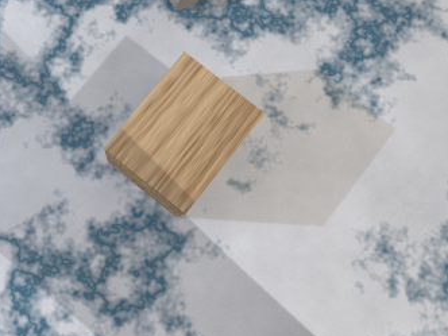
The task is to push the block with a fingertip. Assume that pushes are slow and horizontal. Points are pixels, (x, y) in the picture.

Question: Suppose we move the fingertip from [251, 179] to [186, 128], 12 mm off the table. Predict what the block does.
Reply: It slides, and turns counterclockwise by about 25° (seen from above).
